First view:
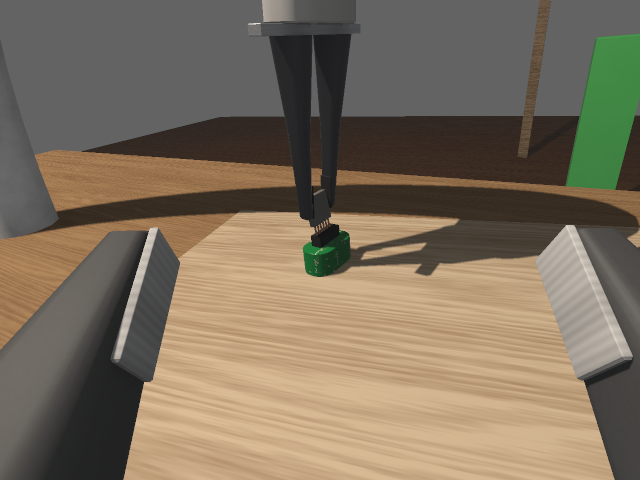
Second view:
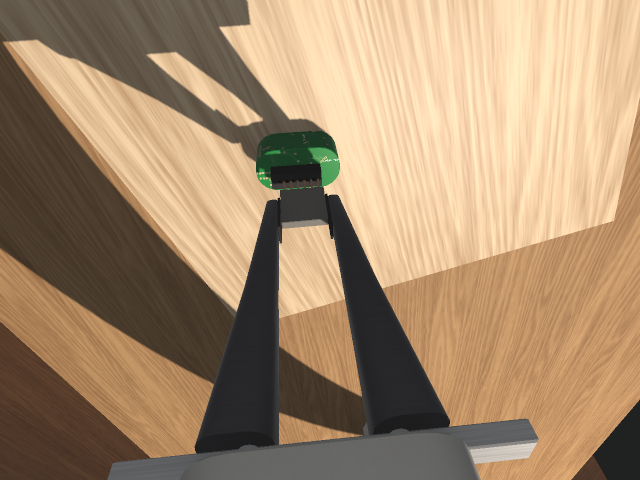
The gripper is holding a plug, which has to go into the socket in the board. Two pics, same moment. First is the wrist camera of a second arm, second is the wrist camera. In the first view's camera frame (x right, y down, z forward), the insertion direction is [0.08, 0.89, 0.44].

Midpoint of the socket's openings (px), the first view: (325, 230)
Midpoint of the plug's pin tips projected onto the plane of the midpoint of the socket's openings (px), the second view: (301, 180)
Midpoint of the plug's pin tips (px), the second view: (301, 181)
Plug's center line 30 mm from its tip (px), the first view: (314, 194)
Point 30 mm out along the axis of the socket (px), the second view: (299, 215)
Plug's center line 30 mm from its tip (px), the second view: (305, 223)
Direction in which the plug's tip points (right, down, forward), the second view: [-0.09, -0.77, 0.63]
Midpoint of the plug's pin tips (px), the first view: (323, 231)
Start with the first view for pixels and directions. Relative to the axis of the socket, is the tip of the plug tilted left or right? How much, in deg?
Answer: Right, 8°
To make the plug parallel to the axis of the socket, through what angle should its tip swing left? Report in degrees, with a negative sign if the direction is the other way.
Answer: 8
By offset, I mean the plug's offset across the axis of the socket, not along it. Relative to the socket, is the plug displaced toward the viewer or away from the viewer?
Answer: Toward the viewer
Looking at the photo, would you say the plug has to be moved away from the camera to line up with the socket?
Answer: Yes
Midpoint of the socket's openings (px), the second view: (296, 180)
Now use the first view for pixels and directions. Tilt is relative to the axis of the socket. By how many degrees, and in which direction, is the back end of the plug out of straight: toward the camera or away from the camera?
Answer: 6°, away from the camera
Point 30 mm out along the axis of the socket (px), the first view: (322, 193)
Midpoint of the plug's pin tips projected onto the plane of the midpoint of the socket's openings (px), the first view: (323, 231)
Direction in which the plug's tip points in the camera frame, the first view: [0.22, 0.91, 0.35]
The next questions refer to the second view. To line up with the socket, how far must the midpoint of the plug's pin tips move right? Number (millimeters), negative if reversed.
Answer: -2
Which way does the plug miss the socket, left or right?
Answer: right
